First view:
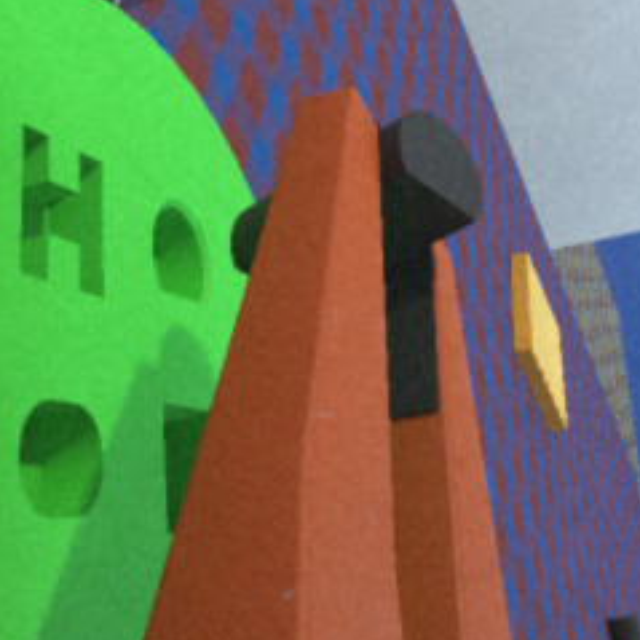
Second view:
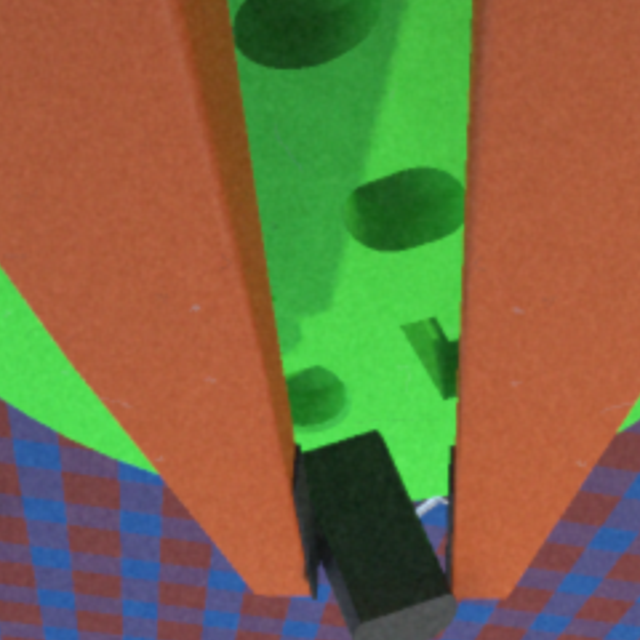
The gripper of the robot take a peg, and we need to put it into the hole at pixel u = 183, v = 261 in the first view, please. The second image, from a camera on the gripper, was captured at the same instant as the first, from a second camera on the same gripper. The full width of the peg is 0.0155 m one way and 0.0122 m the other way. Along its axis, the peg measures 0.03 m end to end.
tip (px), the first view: (273, 260)
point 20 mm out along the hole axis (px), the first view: (307, 232)
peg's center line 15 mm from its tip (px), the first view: (355, 215)
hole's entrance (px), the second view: (295, 398)
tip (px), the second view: (336, 460)
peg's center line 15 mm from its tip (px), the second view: (370, 541)
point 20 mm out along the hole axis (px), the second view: (287, 502)
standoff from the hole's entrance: 19.2 mm
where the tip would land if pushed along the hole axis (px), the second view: (342, 357)
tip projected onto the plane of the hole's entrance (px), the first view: (145, 289)
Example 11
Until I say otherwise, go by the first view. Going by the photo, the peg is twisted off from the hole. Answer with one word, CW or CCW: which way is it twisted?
CW
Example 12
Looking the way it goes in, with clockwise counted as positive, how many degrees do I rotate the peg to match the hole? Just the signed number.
-22.0
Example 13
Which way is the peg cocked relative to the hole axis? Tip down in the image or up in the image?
down
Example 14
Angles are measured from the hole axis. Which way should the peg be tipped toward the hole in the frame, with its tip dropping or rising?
rising
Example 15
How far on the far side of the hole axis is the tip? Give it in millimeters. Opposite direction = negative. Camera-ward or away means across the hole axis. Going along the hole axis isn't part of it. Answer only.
-12.7
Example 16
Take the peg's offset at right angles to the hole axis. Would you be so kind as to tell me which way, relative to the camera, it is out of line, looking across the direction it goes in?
Toward the camera
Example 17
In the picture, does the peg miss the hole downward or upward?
It misses downward in the picture.
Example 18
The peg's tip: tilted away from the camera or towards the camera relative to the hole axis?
away
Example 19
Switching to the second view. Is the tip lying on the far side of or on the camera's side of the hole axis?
camera's side
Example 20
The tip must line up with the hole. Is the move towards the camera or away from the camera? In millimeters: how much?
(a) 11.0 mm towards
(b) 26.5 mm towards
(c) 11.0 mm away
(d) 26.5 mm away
c
